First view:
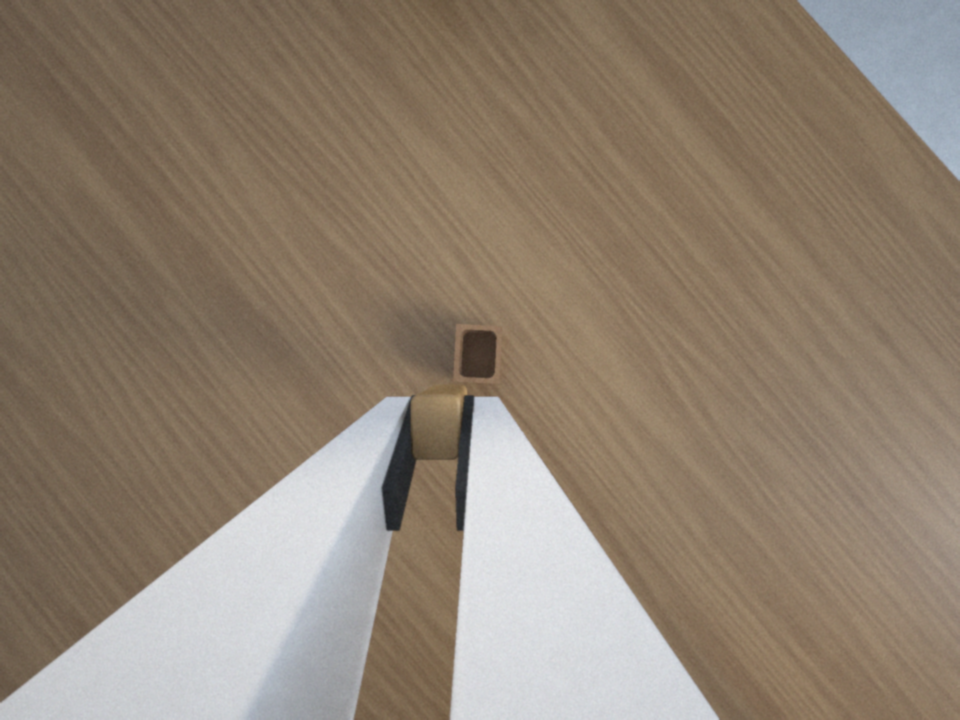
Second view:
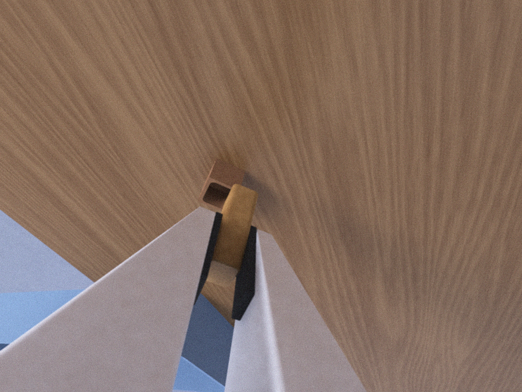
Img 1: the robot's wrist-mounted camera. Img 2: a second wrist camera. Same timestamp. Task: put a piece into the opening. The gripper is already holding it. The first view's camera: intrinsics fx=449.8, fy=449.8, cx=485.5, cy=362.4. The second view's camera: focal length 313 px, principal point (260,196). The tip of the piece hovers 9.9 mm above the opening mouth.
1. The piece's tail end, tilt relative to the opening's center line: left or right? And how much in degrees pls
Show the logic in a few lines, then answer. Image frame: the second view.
Tip at (241,198)
30 mm back along its center line: (221,267)
If it were straight, that would be at (222,269)
The difference has a component of 1.9 px left
At about 3.3 px/mm, that's 1.9 / 3.3 = 0.6 mm
Its tail end leans asin(0.6 / 30) = 1° that way, so its tip points right
=> left, 1°
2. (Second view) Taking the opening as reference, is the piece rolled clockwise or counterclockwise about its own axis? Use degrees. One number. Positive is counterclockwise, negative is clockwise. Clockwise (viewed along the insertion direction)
3
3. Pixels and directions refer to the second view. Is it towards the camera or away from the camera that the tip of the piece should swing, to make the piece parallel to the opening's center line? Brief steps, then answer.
If it were straight, the piece would be seen about 48° from end-on
It's seen about 46° from end-on
Its tail end leans 48 - 46 = 2° towards the camera, so its tip points away from the camera
=> towards
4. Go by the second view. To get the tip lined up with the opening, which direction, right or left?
left
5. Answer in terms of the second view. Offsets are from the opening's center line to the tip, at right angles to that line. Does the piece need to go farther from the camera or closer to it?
Farther from the camera, by 14.0 mm.
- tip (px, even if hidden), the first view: (448,408)
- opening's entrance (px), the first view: (477,353)
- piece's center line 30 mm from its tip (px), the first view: (436,425)
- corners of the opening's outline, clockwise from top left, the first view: (460,329), (497,330), (494,378), (458,376)
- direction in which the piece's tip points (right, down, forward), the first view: [0.00, -0.02, 1.00]
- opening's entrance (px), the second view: (217,196)
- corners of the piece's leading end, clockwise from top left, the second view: (235,183), (258,192), (246,212), (225,203)
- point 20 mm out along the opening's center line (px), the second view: (205,234)
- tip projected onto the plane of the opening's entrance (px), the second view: (246,179)
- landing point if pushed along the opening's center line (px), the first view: (452,405)
